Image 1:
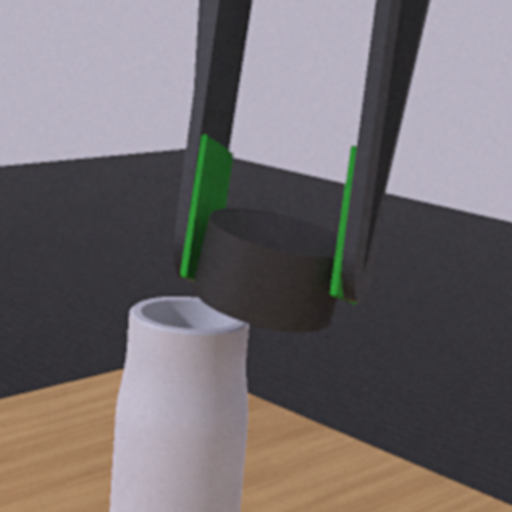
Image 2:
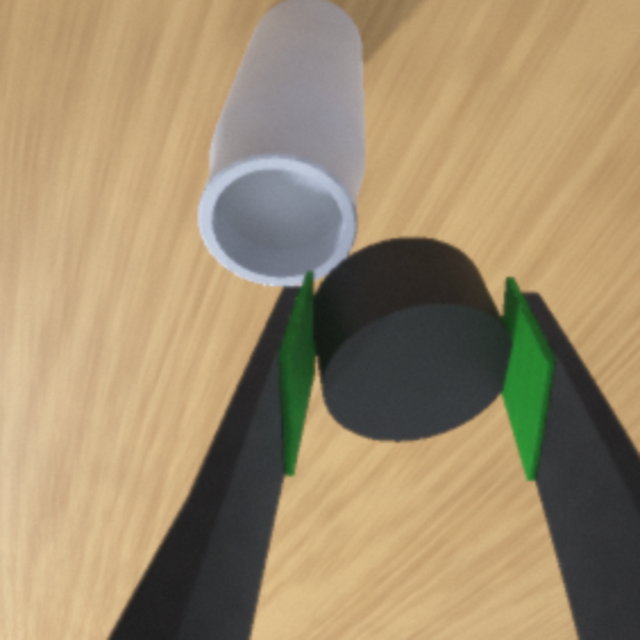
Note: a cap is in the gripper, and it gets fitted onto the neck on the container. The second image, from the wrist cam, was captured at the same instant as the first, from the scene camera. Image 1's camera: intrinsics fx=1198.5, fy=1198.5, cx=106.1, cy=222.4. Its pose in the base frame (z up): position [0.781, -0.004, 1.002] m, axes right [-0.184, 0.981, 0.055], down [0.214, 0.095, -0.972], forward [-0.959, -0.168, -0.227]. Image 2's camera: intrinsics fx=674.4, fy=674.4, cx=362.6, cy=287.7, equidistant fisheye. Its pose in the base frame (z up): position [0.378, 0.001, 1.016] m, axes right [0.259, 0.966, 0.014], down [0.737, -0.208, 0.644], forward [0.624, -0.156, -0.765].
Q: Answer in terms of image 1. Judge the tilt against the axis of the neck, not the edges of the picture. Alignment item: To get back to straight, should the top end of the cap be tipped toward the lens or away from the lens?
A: The top end should be tipped 2° away from the lens.

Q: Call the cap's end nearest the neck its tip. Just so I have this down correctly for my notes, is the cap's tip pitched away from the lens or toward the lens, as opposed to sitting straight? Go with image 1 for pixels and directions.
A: Away

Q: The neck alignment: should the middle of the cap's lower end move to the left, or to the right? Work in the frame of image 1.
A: left

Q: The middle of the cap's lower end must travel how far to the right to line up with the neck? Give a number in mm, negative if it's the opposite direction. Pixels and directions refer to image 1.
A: -19.6

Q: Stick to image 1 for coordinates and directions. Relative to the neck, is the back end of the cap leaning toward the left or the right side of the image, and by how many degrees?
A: Toward the right side, 9 degrees

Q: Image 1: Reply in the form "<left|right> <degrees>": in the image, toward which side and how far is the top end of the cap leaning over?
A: right 9

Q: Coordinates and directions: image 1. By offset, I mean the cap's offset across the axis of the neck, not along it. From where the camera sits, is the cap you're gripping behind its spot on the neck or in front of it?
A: In front

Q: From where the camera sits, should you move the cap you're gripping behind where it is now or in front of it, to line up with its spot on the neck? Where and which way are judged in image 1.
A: Behind
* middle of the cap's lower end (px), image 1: (261, 303)
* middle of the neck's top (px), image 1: (189, 313)
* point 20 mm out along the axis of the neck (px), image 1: (194, 246)
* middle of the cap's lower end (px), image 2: (398, 309)
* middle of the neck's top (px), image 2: (277, 226)
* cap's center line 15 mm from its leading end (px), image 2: (414, 359)
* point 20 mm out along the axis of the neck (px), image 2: (268, 286)
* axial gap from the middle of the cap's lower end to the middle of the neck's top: 11.1 mm
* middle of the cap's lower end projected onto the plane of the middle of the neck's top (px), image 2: (395, 276)
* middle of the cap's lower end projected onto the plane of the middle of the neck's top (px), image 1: (258, 343)
